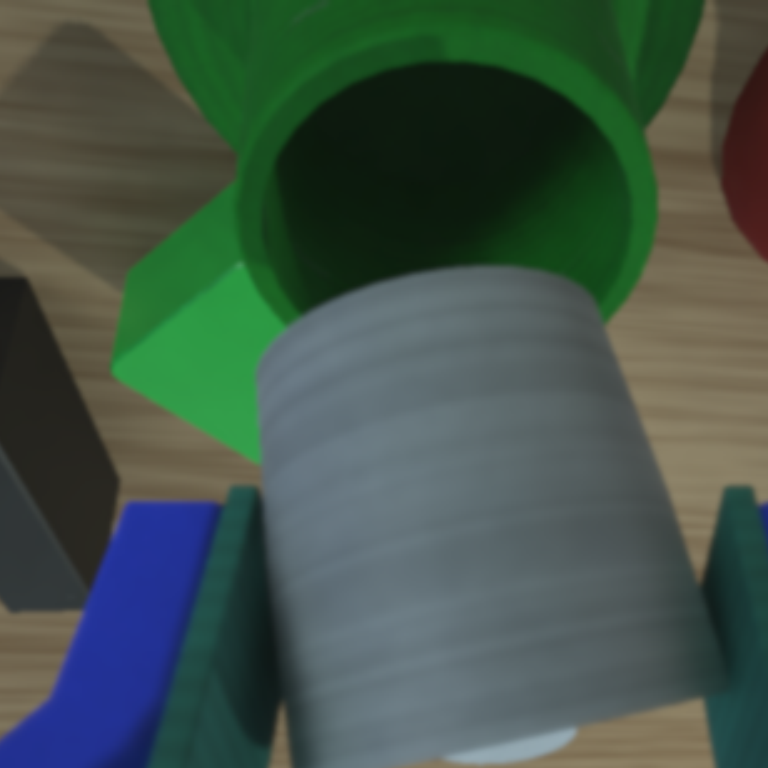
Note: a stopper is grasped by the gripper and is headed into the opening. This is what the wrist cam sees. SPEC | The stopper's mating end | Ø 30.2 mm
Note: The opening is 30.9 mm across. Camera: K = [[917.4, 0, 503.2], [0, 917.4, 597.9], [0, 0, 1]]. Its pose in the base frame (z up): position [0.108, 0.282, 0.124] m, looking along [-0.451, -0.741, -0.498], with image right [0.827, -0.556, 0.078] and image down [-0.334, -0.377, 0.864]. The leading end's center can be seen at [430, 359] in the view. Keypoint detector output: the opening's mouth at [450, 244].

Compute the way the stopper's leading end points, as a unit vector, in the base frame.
[0.08, 0.38, -0.92]
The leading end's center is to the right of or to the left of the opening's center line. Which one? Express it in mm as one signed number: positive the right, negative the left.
-2.1
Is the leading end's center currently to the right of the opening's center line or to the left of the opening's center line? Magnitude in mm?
2.1 mm left
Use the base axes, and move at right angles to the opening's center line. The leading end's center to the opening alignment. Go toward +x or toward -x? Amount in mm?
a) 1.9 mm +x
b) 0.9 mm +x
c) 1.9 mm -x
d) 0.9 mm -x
a
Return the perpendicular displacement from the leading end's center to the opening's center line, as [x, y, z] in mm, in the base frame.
[1.9, -1.0, 0.0]
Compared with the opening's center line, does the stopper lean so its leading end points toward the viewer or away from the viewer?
Toward
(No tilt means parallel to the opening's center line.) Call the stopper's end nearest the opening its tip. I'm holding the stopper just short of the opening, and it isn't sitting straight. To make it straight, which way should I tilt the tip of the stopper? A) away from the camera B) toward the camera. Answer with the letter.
A
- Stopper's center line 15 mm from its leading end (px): [471, 544]
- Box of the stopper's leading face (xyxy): [256, 266, 598, 426]
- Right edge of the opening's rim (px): [631, 236]
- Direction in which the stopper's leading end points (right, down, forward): [-0.22, -0.97, 0.14]
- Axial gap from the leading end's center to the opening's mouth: 12.8 mm
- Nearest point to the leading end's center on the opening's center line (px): [458, 356]
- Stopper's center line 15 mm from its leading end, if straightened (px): [438, 518]
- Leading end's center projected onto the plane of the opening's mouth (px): [424, 247]
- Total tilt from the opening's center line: 22.9°
